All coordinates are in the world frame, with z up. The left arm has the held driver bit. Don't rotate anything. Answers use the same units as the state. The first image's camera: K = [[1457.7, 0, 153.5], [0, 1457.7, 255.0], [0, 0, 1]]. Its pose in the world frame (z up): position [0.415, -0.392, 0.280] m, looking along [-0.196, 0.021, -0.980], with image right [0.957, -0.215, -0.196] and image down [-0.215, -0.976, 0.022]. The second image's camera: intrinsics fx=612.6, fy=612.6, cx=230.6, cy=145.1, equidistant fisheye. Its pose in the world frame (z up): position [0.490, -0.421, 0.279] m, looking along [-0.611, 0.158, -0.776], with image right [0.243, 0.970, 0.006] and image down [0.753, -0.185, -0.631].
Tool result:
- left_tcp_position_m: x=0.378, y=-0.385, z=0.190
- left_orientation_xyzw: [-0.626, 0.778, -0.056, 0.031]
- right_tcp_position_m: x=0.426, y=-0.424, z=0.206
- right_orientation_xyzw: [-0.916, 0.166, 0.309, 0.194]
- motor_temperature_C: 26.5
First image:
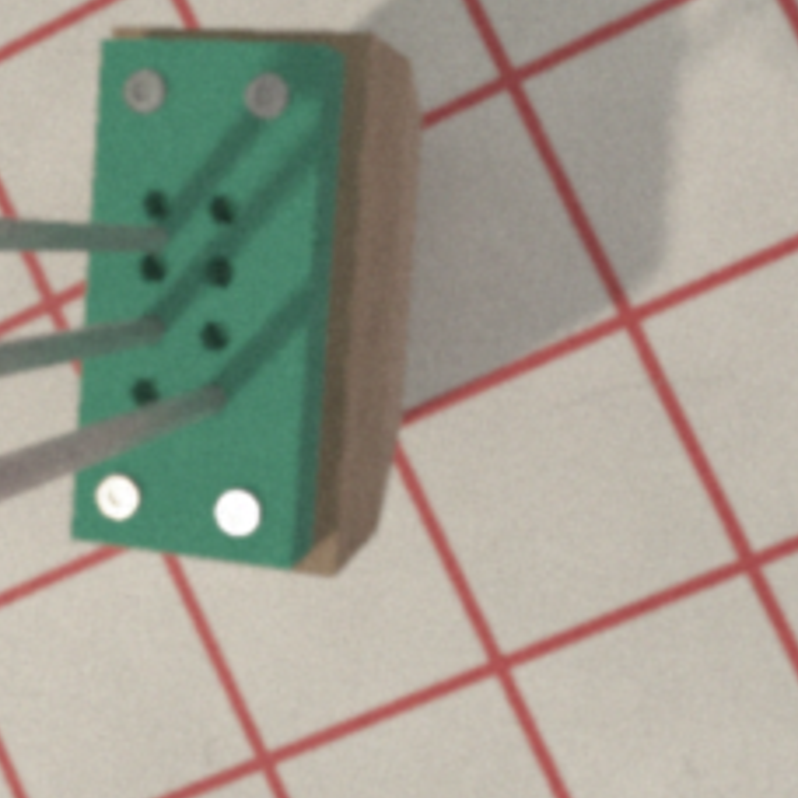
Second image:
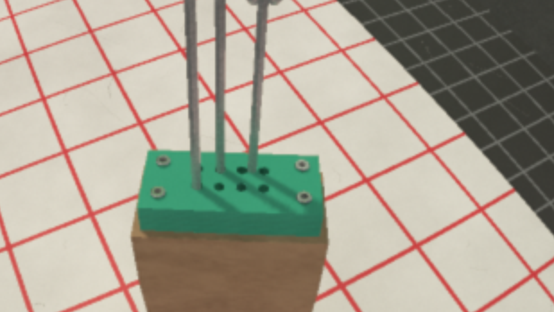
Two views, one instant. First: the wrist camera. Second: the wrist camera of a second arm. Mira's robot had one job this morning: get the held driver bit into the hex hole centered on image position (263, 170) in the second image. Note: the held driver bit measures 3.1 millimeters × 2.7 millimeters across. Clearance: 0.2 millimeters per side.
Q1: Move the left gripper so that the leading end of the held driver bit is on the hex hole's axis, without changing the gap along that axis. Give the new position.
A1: x=0.379, y=-0.382, z=0.190
